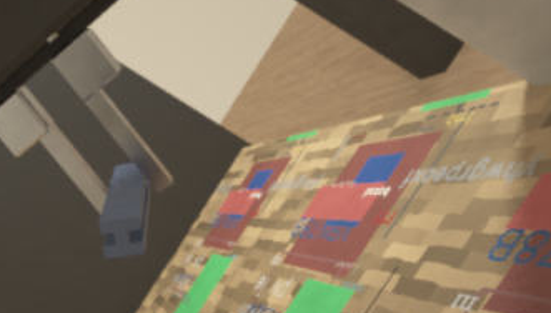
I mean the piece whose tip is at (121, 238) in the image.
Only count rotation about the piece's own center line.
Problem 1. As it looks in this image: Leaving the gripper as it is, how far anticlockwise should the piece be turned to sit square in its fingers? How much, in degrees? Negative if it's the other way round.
+28.7
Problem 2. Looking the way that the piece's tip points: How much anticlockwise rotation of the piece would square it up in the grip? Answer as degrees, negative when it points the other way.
-28.7
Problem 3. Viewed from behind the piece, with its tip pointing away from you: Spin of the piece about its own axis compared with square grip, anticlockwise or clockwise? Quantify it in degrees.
28.7° anticlockwise
